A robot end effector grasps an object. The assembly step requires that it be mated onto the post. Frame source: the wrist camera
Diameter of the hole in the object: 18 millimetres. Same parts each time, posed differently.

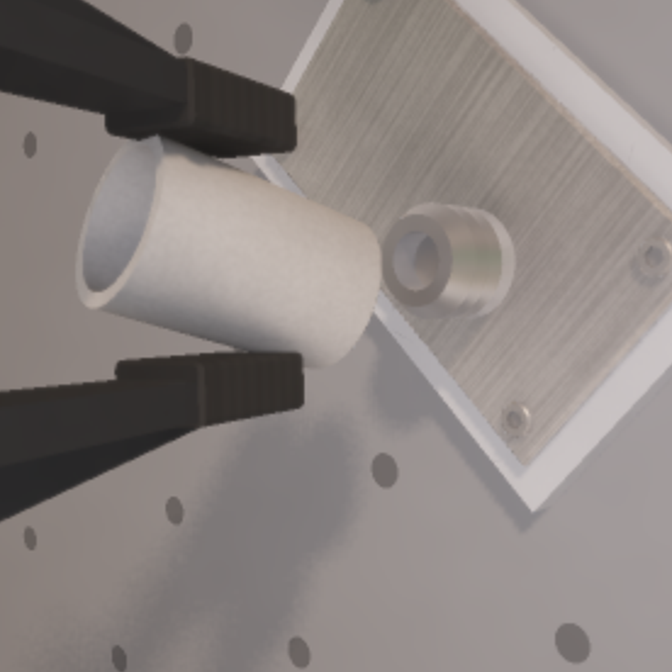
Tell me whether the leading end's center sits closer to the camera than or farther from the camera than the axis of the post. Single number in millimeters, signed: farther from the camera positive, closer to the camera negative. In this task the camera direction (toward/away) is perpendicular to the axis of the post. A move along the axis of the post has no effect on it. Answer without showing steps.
4.3
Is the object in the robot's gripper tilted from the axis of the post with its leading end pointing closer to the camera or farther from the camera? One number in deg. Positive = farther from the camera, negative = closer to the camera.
-12
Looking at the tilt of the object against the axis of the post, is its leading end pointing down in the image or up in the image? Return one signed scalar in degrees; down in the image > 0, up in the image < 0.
16
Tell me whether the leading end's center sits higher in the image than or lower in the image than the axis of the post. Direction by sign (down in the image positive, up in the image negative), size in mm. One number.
5.1
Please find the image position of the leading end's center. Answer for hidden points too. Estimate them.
[333, 294]

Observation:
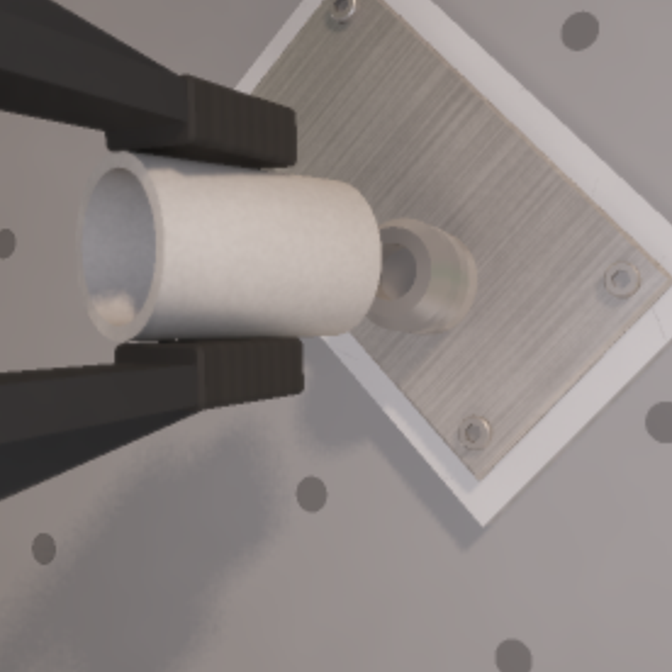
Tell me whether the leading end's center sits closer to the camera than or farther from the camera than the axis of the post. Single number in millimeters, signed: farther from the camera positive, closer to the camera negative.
2.8
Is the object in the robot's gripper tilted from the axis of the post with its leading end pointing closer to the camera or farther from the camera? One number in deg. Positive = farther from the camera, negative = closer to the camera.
-18
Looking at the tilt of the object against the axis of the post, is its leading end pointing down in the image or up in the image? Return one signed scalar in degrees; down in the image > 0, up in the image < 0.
-10
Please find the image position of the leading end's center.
[331, 259]

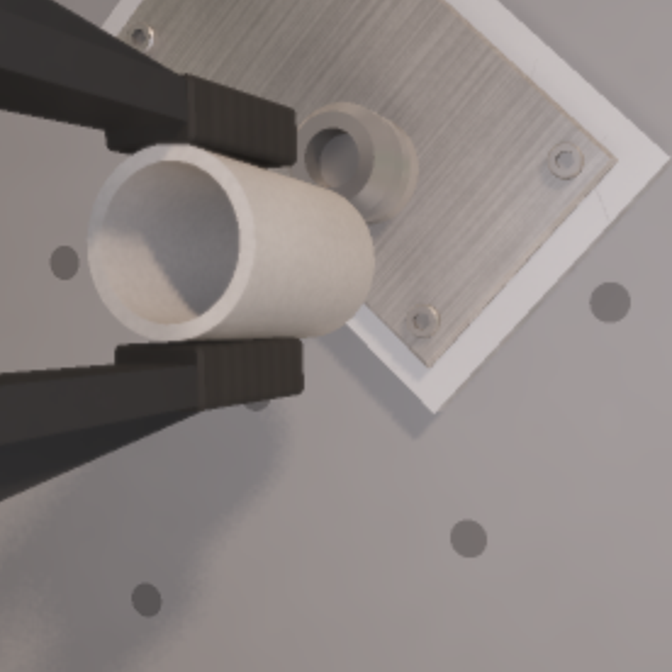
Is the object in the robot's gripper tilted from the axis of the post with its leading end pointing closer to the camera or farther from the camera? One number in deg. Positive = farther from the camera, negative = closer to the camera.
-2
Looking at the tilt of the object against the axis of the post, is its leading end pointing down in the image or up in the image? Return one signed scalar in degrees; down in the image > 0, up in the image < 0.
1
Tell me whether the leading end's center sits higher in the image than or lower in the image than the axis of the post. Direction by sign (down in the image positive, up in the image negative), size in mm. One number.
15.6
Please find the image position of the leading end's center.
[305, 262]

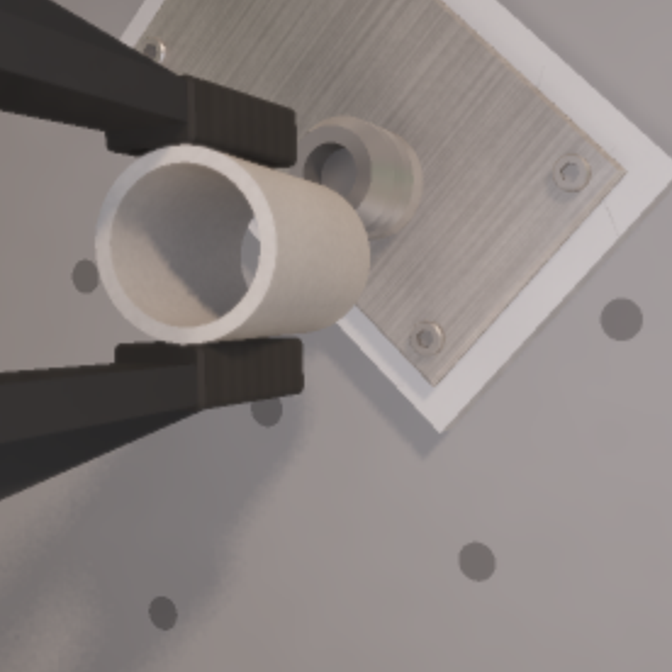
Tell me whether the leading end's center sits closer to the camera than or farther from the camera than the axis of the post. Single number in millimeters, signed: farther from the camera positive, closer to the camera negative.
0.9
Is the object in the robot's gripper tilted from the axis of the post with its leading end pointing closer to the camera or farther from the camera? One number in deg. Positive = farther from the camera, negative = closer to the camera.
8
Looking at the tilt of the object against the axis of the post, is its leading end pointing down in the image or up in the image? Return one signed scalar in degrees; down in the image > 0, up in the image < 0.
1
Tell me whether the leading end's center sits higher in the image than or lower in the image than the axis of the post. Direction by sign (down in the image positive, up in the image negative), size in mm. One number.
12.7
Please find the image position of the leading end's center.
[298, 257]

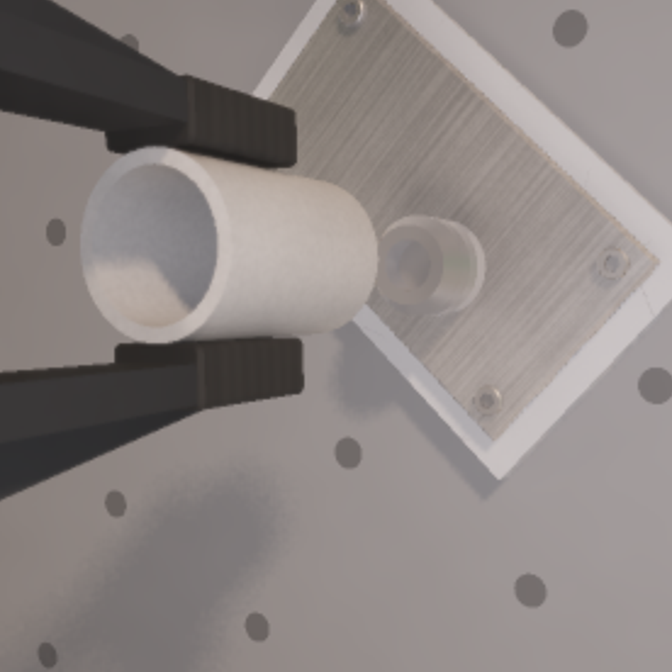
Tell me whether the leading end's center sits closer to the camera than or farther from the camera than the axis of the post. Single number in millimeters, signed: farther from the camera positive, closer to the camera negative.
0.0
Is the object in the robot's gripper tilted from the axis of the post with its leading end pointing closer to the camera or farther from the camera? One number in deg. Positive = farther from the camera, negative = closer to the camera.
0
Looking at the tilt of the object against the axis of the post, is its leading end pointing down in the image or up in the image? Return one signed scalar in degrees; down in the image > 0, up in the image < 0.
0
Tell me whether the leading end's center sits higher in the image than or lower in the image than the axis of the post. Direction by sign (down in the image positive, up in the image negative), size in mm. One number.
0.0
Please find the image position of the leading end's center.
[313, 257]

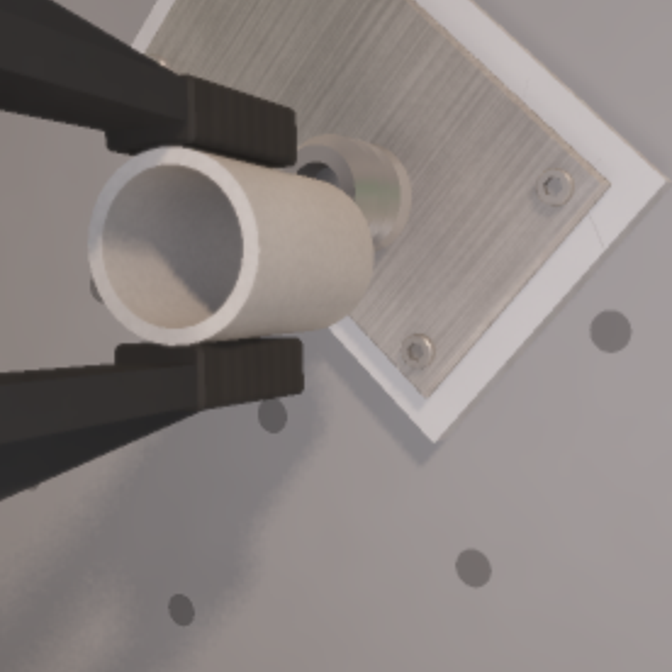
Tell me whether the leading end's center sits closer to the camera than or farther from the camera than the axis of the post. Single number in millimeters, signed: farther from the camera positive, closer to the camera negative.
-1.8
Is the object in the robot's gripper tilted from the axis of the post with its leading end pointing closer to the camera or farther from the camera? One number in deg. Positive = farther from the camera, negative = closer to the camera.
8
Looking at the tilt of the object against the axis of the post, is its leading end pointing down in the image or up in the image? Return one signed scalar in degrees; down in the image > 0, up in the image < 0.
2
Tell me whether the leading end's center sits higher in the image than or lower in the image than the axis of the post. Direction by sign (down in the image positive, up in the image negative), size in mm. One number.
9.2
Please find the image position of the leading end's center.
[304, 255]

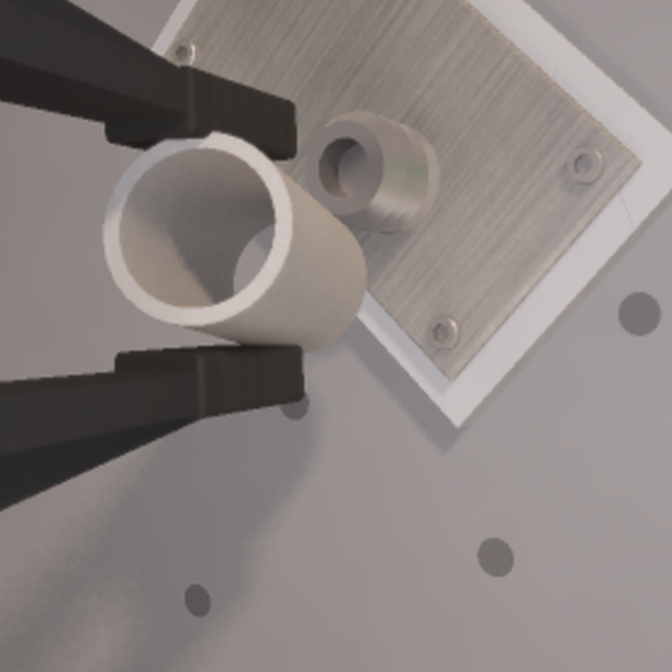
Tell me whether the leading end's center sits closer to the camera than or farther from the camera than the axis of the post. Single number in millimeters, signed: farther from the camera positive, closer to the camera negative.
2.5
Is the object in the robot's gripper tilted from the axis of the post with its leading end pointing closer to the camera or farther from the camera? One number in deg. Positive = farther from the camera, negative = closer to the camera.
16
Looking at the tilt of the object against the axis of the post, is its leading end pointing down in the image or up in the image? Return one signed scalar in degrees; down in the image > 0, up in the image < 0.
12
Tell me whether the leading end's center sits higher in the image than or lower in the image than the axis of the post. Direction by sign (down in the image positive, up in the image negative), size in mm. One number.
17.0
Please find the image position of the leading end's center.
[293, 280]
